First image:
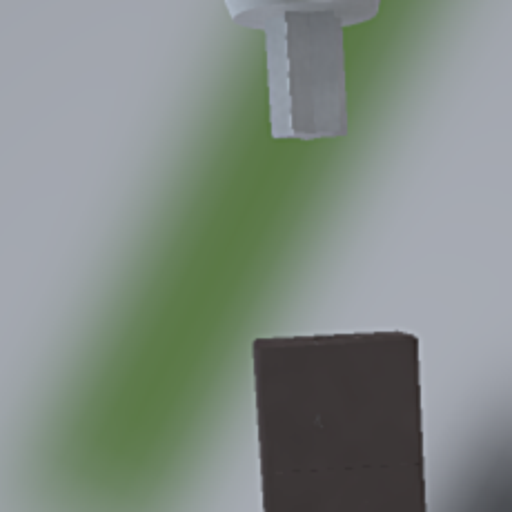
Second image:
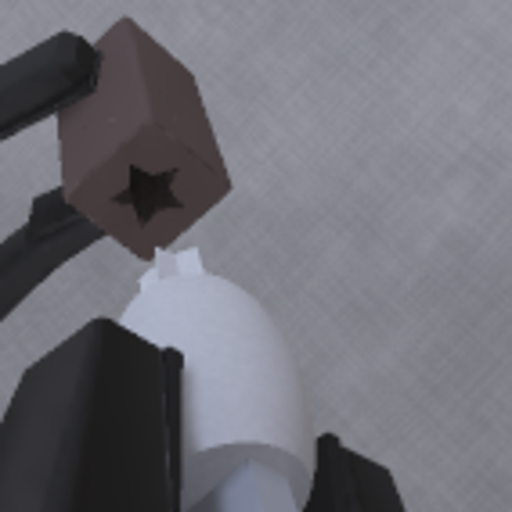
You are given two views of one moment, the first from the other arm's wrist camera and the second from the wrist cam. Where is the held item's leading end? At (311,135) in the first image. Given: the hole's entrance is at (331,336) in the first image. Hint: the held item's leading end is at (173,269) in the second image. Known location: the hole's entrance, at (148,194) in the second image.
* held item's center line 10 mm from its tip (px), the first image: (305,25)
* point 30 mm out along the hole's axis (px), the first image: (312,9)
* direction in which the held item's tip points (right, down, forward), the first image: [0.05, 0.98, 0.17]
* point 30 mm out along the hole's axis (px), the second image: (182,340)
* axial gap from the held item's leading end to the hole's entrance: 18.9 mm
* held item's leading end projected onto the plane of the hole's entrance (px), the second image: (153,184)
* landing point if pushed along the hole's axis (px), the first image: (323,336)
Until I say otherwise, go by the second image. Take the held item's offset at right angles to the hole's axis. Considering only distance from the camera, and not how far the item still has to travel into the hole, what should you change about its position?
Move it farther from the camera
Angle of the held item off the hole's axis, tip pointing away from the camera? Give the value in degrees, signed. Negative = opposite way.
0
